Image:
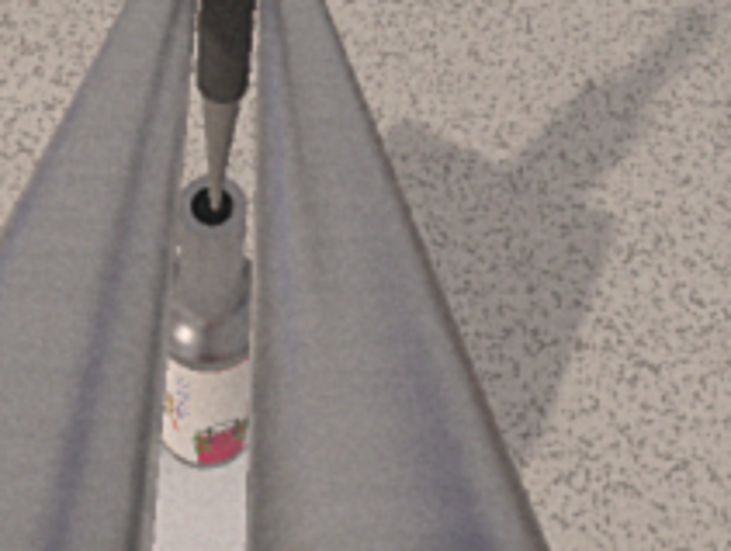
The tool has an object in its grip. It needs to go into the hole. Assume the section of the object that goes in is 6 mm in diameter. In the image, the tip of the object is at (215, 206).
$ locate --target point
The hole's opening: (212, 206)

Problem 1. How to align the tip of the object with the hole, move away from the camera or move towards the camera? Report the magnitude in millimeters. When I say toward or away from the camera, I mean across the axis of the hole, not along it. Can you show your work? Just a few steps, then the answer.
Tip at (215, 206), hole at (212, 206)
Gap along the axis ≈ 5.6 mm
Pushed straight in, it lands at (214, 223)
Its miss has a component of 17.1 px towards the camera
Scale that way ≈ 5.96 px/mm
Offset = 17.1 / 5.96 = 2.9 mm
Final answer: 2.9 mm away
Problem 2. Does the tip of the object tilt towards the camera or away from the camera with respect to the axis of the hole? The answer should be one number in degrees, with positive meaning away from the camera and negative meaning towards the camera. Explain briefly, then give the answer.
If it were straight, the object would be seen about 27° from end-on
It's seen about 34° from end-on
Its tail end leans 34 - 27 = 7° away from the camera, so its tip points towards the camera
Final answer: -7
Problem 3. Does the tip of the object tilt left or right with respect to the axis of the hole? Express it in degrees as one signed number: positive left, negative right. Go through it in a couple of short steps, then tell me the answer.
Tip at (215, 206)
30 mm back along its center line: (222, 79)
If it were straight, that would be at (218, 99)
The difference has a component of 4.3 px right
At about 7.45 px/mm, that's 4.3 / 7.45 = 0.6 mm
Its tail end leans asin(0.6 / 30) = 1° that way, so its tip points left
Final answer: +1
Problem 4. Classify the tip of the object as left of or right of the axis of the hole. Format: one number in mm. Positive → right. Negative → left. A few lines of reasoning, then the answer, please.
Tip at (215, 206), hole at (212, 206)
Gap along the axis ≈ 5.6 mm
Pushed straight in, it lands at (214, 223)
Its miss has a component of 3.0 px right
Scale that way ≈ 6.43 px/mm
Offset = 3.0 / 6.43 = 0.5 mm
Final answer: +0.5
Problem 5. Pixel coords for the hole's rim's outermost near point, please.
(211, 226)
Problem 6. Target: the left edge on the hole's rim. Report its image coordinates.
(190, 205)
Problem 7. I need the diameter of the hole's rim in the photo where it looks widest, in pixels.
44
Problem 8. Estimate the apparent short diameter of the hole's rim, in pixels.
40
